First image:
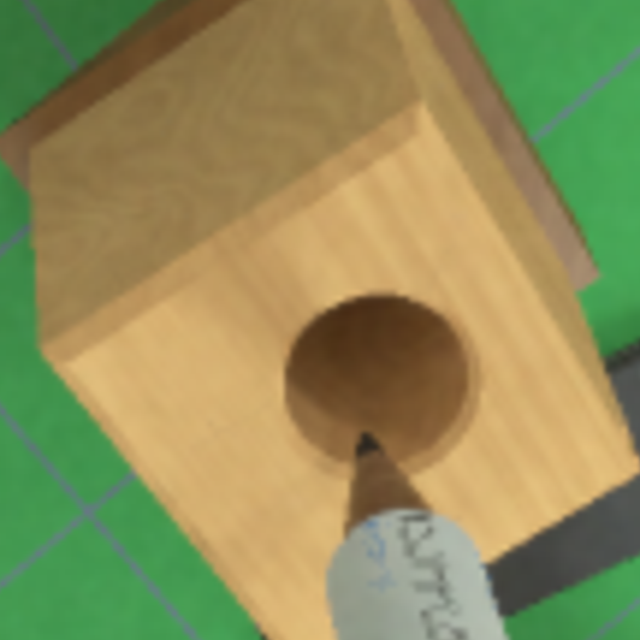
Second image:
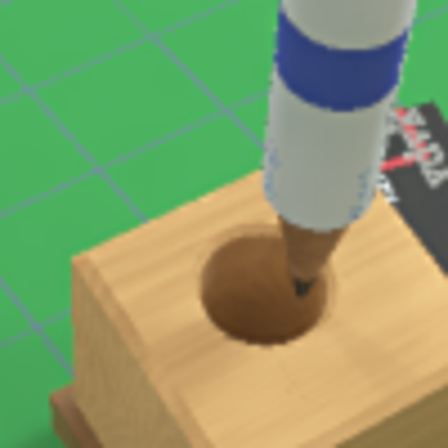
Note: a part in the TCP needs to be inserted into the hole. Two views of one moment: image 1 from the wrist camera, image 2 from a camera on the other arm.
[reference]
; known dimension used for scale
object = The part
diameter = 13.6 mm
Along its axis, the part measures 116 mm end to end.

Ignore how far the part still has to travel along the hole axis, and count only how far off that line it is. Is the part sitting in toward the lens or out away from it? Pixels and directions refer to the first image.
out
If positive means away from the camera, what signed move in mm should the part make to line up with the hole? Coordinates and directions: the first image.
-5 mm
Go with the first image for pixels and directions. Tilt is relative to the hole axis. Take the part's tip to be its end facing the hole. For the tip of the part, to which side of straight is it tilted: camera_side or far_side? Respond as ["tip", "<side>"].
["tip", "far_side"]
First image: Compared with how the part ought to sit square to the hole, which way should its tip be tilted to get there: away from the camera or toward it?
Toward it
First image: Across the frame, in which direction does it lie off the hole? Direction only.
left
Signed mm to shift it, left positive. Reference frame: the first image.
-2 mm
